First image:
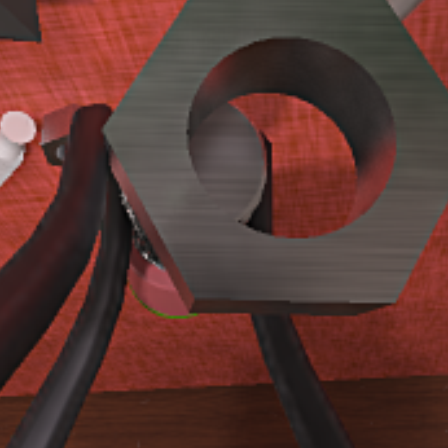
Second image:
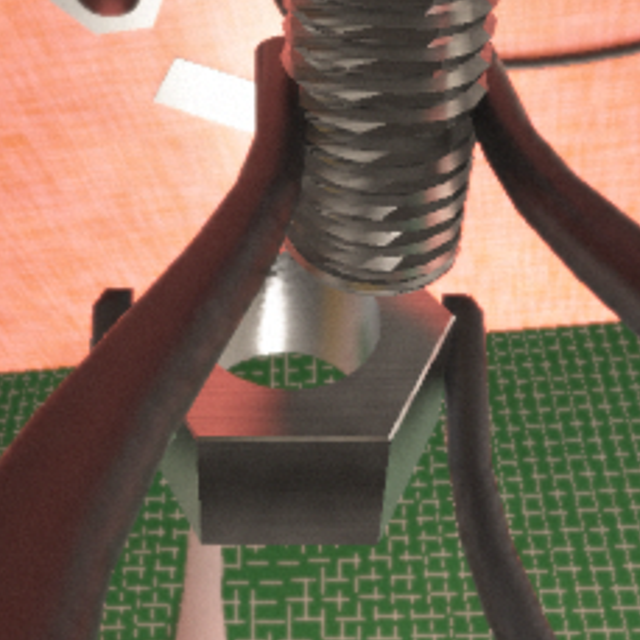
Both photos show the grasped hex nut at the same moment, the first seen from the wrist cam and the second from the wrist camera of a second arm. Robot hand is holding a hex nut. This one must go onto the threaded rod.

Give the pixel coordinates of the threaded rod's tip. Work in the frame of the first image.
(192, 160)

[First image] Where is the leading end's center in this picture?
(269, 175)

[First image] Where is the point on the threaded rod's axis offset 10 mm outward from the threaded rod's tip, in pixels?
(196, 138)

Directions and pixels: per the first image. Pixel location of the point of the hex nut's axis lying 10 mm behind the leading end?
(281, 152)

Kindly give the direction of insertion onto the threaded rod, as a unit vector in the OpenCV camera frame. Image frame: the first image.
[-0.02, 0.29, 0.96]

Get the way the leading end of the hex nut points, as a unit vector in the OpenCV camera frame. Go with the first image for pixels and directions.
[-0.02, 0.29, 0.96]

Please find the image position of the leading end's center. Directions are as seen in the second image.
(288, 314)

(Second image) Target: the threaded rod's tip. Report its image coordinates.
(368, 237)

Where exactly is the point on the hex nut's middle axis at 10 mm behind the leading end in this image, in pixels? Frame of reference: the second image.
(286, 377)

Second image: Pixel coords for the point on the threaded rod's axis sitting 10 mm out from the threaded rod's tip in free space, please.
(363, 304)

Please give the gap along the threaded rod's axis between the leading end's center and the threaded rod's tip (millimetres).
8

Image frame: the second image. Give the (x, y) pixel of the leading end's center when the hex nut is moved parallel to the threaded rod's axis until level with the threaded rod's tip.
(289, 260)

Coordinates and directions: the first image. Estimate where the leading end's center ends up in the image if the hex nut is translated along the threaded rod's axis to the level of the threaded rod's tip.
(261, 189)

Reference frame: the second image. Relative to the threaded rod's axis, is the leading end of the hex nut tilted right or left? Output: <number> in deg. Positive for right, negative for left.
0

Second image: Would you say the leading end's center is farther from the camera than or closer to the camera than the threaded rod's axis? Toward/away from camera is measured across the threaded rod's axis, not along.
closer
